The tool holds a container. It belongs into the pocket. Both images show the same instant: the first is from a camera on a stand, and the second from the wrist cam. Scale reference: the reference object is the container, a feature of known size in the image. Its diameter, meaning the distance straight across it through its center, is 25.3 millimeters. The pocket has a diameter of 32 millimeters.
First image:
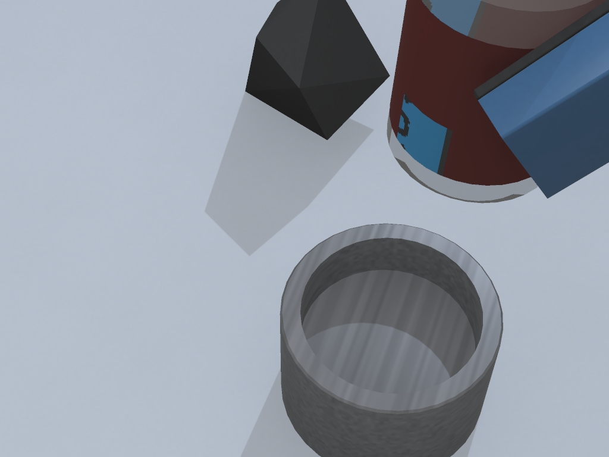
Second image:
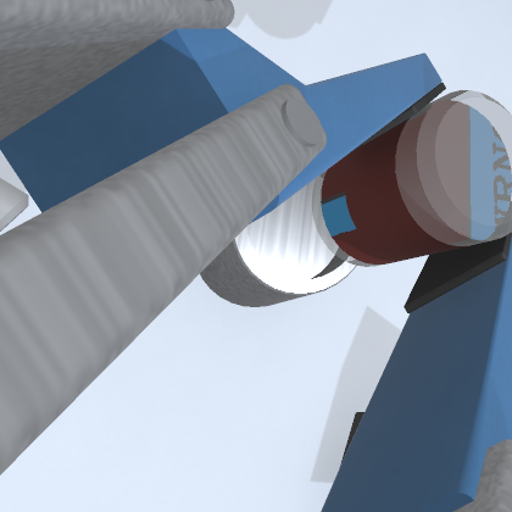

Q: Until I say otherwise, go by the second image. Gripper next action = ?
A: Swing the container's back end 2.7° to the far side, pivoting on its leading end. Shift the container 2.7 mm toward the top of the picture and 9.4 mm to the far side. Then guide it straight in.
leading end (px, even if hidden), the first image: x=470, y=145
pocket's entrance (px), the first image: x=391, y=312
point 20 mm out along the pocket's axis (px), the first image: x=400, y=246
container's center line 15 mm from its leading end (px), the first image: x=488, y=72
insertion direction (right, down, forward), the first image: [-0.01, 0.59, 0.81]
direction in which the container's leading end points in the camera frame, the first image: [-0.05, 0.61, 0.79]
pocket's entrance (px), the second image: x=308, y=215
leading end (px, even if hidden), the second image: x=366, y=203
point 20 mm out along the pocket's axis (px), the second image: x=348, y=197
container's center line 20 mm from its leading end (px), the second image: x=420, y=183
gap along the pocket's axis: 40.4 mm
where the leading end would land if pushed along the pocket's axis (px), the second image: x=278, y=239
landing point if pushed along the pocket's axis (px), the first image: x=441, y=293
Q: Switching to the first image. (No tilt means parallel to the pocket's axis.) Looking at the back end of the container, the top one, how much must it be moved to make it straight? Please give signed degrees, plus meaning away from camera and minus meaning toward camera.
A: -2.1°
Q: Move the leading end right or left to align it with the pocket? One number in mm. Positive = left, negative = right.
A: 8.0
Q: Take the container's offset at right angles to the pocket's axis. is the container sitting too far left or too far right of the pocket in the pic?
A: too far right
